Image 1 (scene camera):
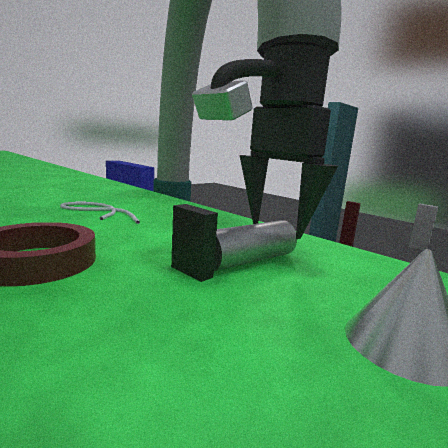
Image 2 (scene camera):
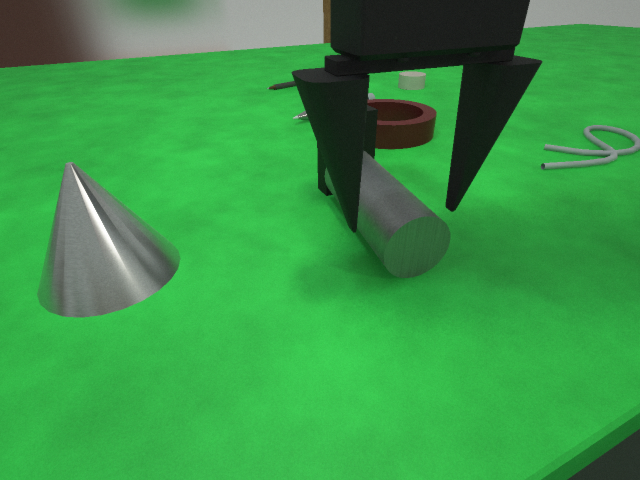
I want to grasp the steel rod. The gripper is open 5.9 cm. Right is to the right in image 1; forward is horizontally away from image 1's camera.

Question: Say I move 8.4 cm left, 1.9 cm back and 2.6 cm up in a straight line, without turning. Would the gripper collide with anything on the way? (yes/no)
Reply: no
